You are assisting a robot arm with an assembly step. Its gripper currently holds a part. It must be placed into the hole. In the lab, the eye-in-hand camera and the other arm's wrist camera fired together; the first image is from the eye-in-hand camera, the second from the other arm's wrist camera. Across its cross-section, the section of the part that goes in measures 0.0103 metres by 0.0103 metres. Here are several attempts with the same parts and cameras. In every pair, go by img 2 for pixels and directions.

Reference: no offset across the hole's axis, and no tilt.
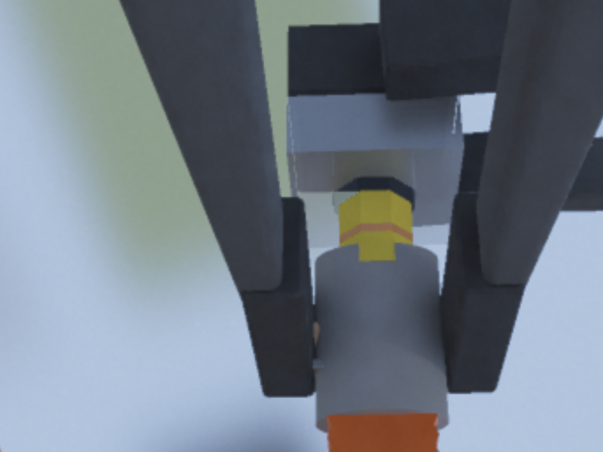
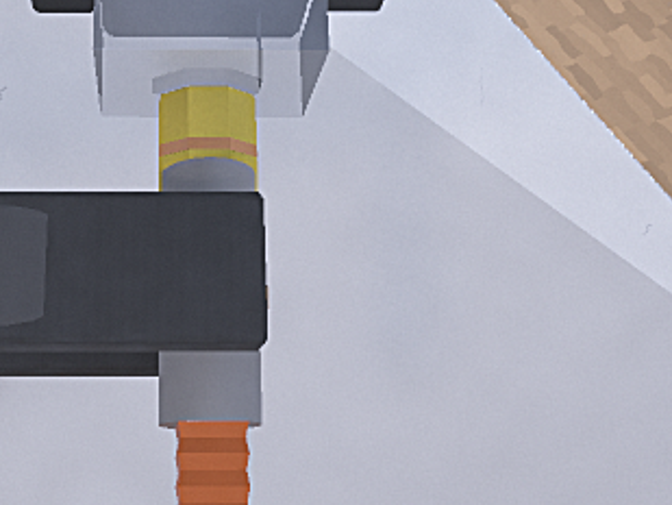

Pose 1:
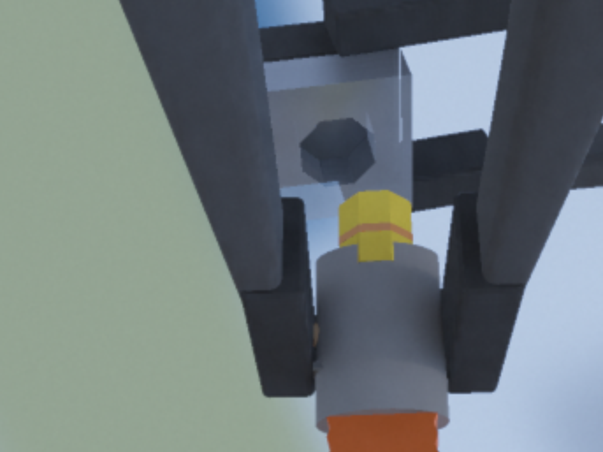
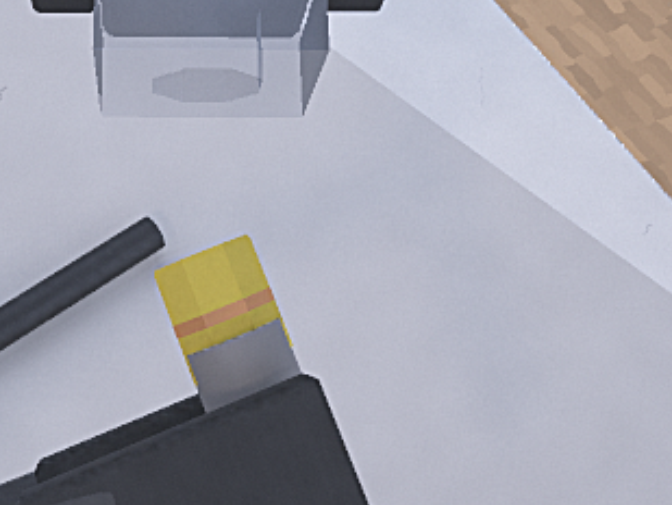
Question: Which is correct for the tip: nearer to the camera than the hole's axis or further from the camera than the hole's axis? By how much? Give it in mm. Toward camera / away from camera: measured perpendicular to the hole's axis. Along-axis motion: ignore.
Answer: Nearer, 3 mm

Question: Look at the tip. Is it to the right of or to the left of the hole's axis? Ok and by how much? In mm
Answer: Left, 1 mm

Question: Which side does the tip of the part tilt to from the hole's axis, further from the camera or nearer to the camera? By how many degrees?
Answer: Nearer, 9°
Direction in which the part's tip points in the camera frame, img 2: [-0.36, -0.90, 0.23]

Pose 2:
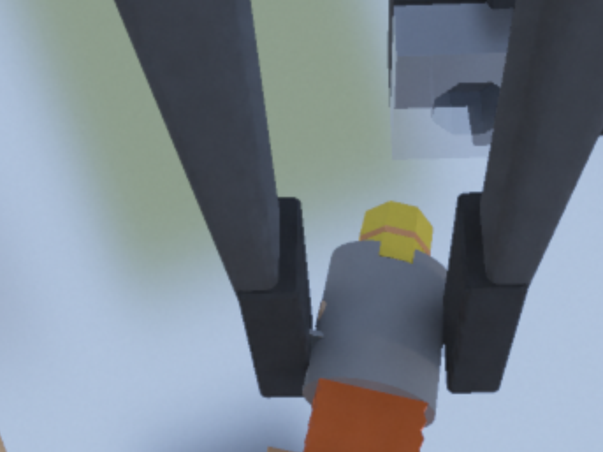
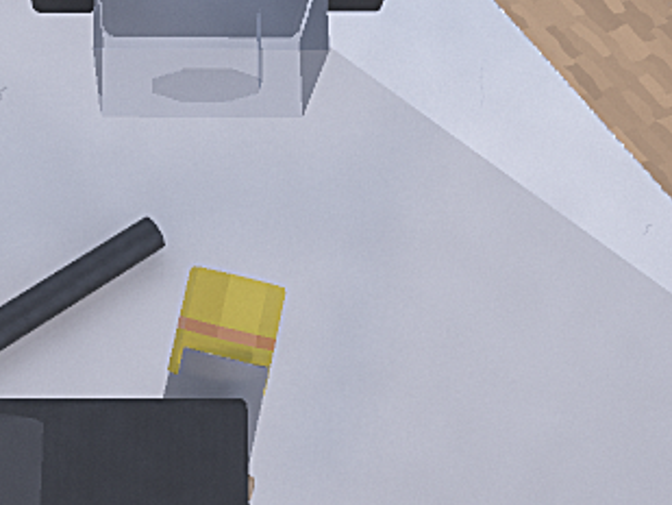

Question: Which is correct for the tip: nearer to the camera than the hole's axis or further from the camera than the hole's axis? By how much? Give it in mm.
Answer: Further, 12 mm

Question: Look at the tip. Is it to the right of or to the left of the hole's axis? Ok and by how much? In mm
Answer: Right, 3 mm

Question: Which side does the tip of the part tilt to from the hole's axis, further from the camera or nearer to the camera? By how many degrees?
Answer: Nearer, 8°
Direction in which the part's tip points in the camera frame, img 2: [0.23, -0.94, 0.25]

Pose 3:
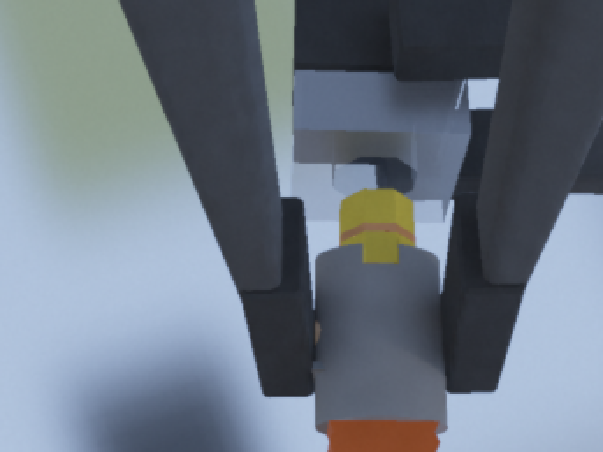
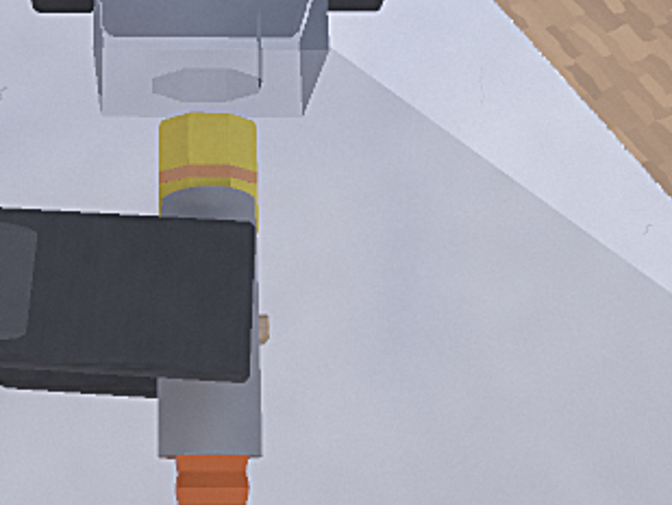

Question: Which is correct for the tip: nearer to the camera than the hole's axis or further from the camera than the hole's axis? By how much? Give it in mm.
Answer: 0 mm

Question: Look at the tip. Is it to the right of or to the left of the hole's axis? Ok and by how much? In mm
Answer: 0 mm

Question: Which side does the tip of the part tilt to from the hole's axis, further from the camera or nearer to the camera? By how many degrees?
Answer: 0°
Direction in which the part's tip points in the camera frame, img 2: [0.00, -0.92, 0.40]

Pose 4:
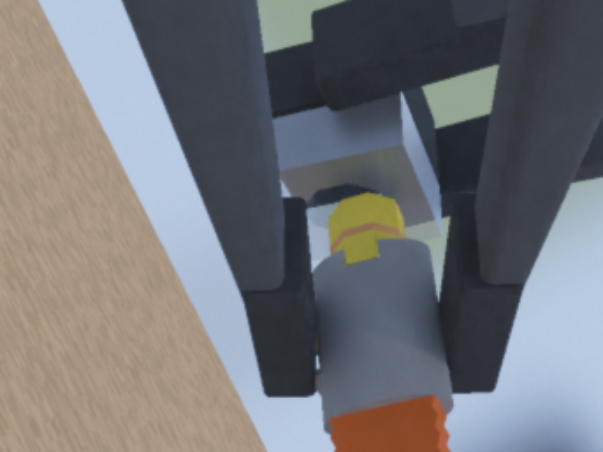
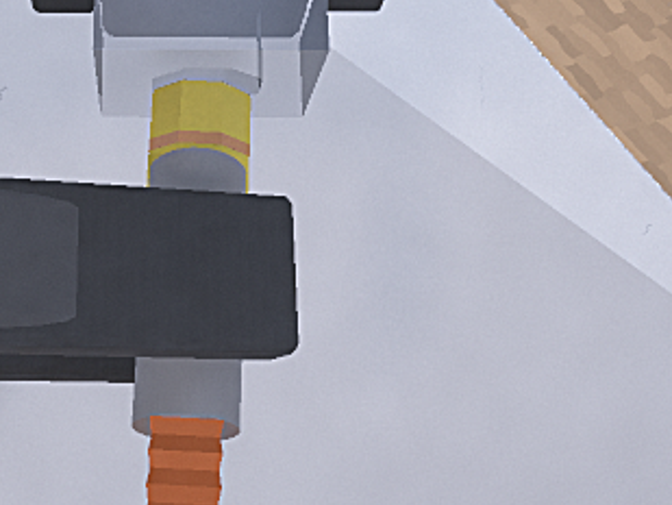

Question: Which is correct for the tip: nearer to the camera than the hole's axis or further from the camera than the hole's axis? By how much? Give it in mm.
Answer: Nearer, 3 mm

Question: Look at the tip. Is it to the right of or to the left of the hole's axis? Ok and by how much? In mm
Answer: Left, 1 mm

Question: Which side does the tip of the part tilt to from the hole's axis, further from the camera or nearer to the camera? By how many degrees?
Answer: Further, 5°
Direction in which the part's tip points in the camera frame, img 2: [0.05, -0.88, 0.47]
